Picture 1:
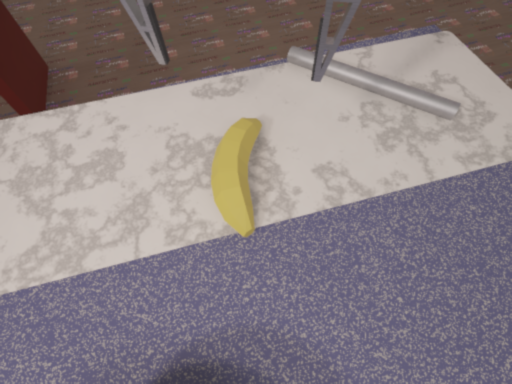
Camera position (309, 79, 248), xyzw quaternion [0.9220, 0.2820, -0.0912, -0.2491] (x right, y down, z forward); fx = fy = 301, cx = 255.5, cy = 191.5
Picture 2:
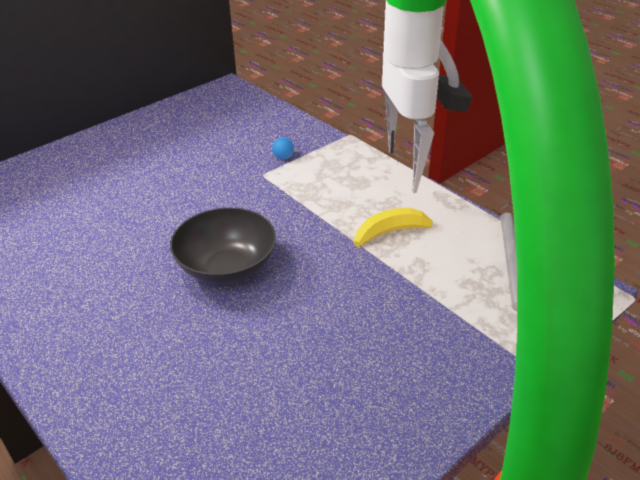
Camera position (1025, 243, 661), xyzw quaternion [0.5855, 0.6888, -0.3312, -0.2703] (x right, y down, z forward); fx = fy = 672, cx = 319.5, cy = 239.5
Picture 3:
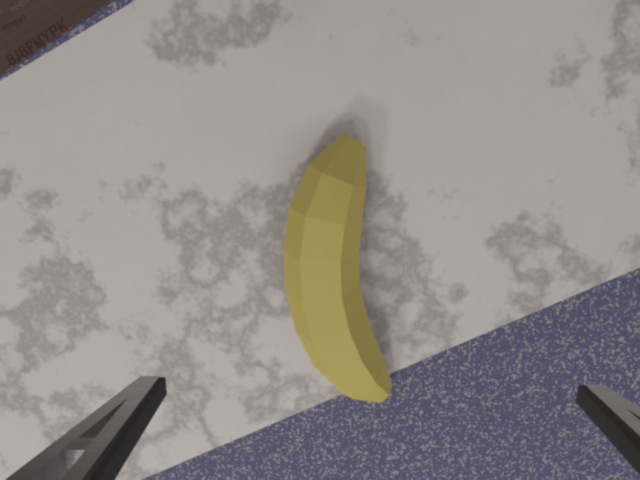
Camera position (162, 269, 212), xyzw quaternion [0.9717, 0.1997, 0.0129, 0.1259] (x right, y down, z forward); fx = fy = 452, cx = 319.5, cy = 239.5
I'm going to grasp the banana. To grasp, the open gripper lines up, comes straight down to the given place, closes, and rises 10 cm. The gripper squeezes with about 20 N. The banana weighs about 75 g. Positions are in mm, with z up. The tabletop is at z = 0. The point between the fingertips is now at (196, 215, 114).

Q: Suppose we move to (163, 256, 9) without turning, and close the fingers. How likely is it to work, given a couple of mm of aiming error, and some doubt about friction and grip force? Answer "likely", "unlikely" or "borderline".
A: borderline

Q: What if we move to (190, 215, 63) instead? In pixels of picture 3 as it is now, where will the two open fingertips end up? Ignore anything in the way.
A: (203, 300) and (487, 304)

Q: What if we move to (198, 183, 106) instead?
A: (148, 464) and (506, 473)
